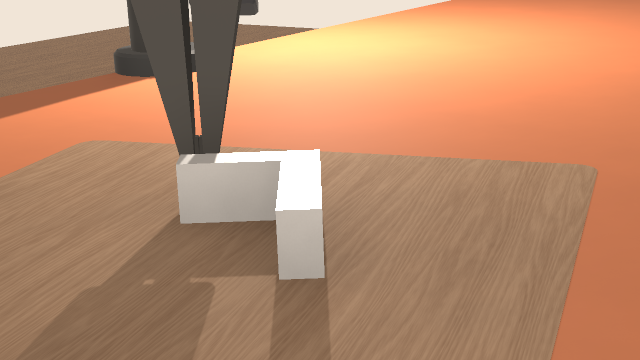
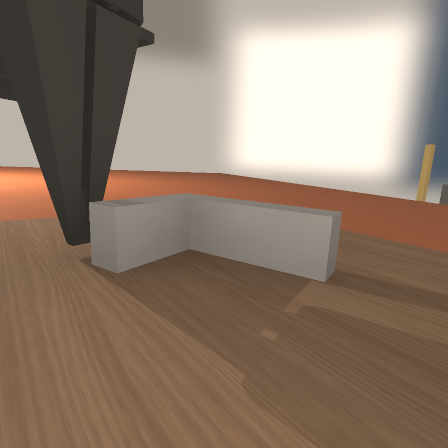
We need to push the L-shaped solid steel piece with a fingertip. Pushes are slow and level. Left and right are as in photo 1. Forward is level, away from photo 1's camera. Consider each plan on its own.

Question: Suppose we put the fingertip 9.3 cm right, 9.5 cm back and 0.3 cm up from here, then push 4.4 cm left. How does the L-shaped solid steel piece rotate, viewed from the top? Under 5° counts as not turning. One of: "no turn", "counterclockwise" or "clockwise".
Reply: clockwise

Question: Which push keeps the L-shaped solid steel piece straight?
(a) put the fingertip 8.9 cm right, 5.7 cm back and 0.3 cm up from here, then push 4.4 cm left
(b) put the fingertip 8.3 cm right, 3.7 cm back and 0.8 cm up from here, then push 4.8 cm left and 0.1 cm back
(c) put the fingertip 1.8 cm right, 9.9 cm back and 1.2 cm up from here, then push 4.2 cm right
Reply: (a)

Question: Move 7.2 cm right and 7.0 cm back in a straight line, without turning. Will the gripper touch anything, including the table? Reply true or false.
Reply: true

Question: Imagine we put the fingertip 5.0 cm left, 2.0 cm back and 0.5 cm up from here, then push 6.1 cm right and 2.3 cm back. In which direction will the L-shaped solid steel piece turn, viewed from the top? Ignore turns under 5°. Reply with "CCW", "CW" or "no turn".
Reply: no turn

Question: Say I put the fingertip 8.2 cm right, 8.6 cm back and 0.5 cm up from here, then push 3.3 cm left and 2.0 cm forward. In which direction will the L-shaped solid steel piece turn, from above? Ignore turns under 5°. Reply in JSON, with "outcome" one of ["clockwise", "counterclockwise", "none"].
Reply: {"outcome": "clockwise"}

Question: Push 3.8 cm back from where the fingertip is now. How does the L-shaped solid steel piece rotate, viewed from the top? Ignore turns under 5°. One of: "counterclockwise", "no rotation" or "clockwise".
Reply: counterclockwise
